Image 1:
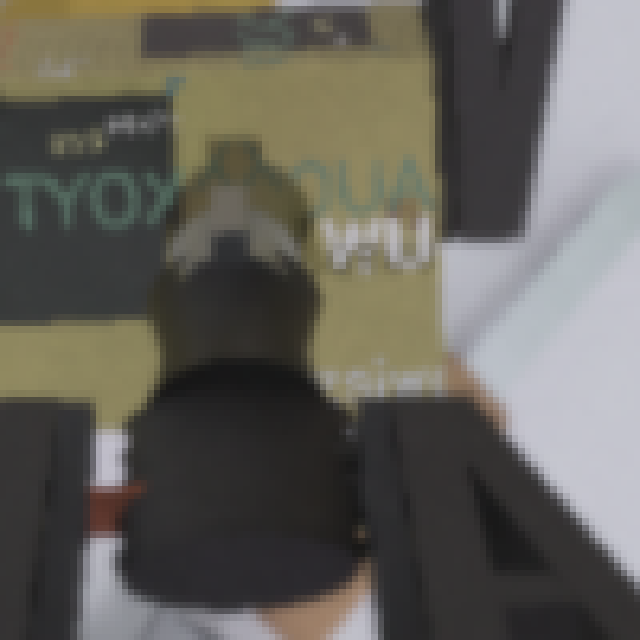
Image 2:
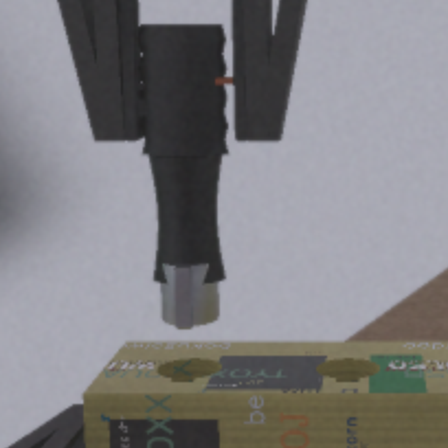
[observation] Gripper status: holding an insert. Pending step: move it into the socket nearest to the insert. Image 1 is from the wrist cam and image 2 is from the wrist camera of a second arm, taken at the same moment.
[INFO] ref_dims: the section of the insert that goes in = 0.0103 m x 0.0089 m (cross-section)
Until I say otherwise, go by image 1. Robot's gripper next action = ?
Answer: It's lined up and straight, so guide it straight in.
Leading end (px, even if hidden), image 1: [233, 269]
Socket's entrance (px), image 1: [239, 228]
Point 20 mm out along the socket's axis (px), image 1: [242, 334]
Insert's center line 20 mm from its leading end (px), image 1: [236, 384]
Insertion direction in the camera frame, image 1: [0.01, -0.21, 0.98]
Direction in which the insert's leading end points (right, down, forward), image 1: [0.01, -0.21, 0.98]
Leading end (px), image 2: [190, 318]
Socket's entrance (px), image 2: [189, 368]
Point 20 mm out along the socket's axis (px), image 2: [185, 244]
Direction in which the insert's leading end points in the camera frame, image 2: [0.00, 0.99, 0.17]
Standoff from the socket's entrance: 8.1 mm
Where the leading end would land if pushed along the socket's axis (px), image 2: [192, 368]
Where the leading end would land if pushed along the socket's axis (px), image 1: [232, 228]
